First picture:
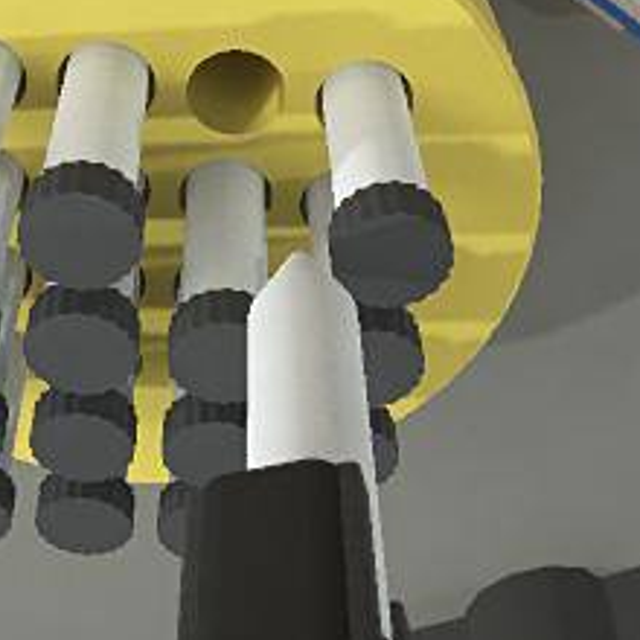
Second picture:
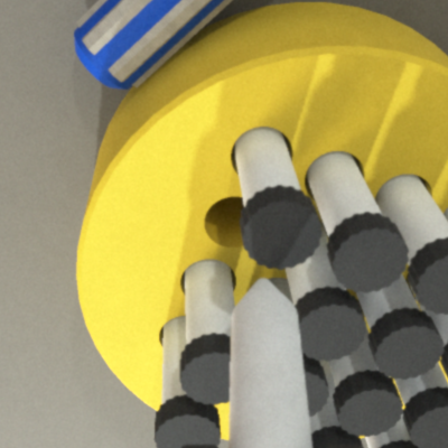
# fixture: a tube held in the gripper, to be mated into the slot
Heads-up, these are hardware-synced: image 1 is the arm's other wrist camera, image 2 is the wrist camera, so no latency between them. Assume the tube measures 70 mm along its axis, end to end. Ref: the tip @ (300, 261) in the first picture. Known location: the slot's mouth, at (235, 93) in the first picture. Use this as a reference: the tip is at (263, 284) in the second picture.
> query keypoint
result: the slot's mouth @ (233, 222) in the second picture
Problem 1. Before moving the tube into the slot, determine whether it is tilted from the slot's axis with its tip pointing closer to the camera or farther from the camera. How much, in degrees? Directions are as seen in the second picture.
Farther, 1°
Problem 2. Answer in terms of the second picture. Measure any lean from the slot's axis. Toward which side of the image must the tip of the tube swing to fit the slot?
Left
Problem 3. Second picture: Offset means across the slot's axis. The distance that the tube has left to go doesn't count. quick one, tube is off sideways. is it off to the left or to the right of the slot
to the right
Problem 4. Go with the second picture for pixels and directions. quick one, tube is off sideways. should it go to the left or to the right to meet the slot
to the left
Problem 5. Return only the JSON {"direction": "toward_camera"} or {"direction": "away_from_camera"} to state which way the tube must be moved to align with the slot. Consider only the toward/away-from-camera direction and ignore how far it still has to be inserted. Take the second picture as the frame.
{"direction": "away_from_camera"}
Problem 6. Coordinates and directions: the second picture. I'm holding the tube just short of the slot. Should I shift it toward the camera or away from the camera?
I should shift it away from the camera.
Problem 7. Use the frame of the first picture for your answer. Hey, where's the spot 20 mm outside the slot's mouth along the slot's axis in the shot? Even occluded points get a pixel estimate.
(236, 167)
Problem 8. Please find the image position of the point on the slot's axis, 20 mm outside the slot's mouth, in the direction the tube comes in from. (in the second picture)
(239, 264)
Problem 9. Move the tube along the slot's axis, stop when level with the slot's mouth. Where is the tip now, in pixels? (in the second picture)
(246, 197)
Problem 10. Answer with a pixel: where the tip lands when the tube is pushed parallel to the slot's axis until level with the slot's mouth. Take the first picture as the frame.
(287, 100)
